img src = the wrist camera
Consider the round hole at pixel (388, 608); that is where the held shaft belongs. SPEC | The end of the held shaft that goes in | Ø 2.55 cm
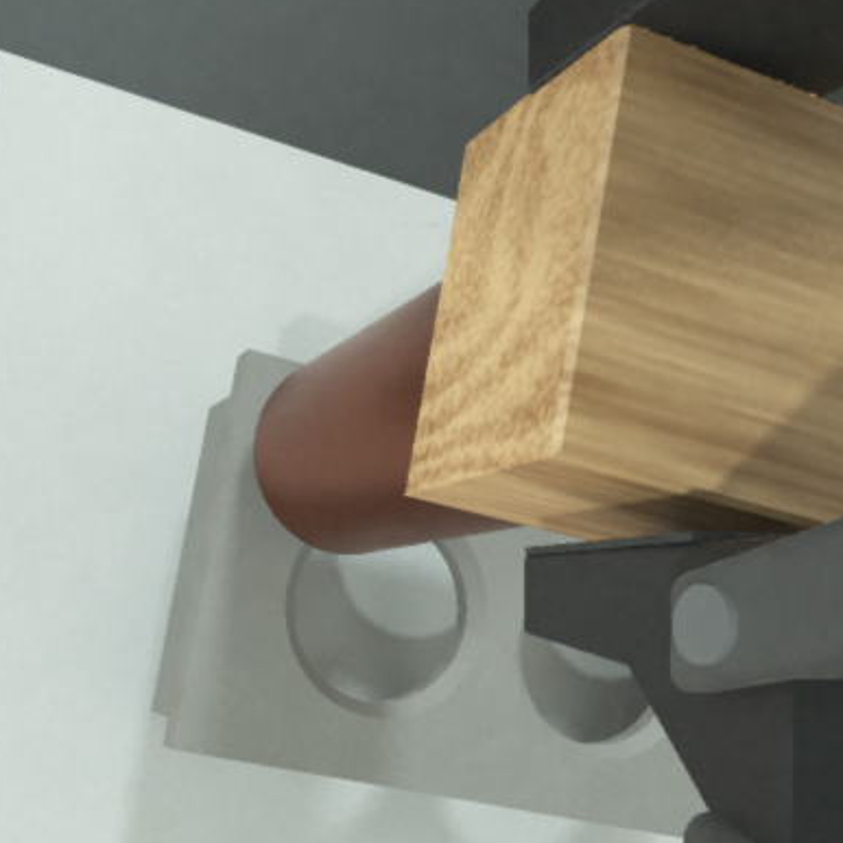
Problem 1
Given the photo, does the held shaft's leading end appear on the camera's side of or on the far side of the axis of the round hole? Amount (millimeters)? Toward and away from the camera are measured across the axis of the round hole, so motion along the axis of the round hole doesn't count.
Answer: Camera's side, 5 mm

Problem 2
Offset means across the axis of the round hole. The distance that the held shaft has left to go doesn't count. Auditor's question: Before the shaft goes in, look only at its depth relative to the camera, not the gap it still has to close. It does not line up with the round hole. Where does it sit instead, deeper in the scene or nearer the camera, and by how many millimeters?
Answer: Nearer the camera, 5 mm

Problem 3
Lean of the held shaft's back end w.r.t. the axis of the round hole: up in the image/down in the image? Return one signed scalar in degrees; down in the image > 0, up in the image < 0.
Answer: -1

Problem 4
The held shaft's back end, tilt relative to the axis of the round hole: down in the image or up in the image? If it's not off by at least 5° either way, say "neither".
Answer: neither

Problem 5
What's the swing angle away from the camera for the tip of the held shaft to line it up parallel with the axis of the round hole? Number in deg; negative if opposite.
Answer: 0

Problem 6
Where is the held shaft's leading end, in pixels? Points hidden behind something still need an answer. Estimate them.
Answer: [340, 458]

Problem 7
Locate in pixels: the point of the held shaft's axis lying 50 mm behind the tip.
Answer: [570, 372]

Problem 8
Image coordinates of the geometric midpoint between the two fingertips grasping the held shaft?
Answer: [647, 331]

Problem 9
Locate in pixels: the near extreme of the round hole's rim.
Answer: [300, 623]

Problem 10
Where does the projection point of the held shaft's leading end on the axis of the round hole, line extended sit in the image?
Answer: [397, 608]

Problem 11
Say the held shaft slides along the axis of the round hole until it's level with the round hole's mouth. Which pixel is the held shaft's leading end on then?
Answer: [332, 461]
